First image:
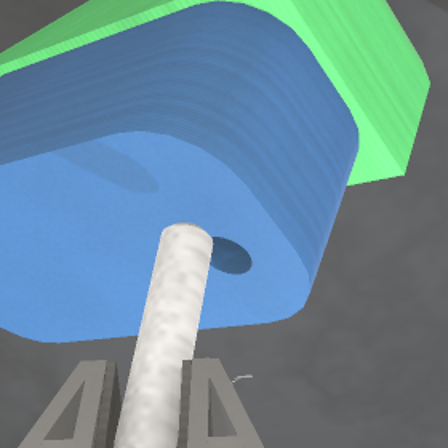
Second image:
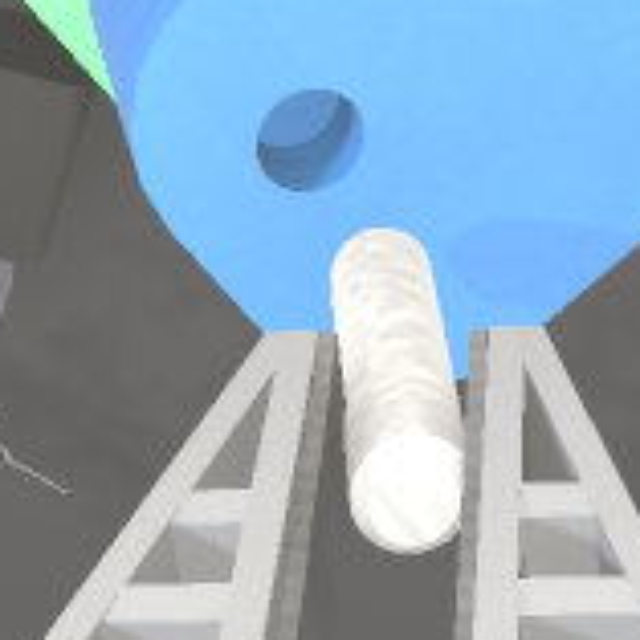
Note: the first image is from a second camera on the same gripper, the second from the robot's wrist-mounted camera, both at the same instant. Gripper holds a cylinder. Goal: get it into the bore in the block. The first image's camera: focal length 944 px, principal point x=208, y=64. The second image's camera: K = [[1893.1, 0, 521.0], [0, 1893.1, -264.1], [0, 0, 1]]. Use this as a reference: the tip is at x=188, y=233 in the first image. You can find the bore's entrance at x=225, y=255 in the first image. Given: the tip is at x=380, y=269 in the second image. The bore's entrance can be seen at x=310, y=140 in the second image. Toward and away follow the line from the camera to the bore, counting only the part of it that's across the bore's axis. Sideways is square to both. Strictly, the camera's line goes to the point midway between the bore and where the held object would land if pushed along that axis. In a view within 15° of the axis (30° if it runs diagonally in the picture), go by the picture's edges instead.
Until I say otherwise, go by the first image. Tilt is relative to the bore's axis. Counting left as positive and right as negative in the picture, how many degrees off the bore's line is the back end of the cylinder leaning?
-12°
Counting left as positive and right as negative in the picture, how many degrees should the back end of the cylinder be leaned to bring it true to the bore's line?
12°
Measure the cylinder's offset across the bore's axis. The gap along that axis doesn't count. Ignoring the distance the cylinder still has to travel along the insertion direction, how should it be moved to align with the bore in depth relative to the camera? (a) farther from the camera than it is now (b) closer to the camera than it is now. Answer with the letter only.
a
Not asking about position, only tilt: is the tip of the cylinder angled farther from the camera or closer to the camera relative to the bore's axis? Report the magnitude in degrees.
Closer, 3°
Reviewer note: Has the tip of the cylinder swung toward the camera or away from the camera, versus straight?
The tip has swung 3° toward the camera.
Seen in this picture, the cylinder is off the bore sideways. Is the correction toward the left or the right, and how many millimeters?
Toward the right, 6 mm
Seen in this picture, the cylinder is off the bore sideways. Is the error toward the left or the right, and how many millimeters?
Toward the left, 6 mm
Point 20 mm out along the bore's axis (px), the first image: x=169, y=384
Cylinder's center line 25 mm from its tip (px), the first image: x=148, y=428
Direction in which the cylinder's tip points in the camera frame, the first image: [0.16, -0.72, 0.67]
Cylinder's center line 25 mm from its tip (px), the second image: x=408, y=460
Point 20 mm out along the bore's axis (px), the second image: x=387, y=286
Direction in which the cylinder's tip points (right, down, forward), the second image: [-0.13, -0.14, 0.98]
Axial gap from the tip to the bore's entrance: 0.4 cm
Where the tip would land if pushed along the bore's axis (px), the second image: x=365, y=241
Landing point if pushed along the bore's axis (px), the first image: x=199, y=209
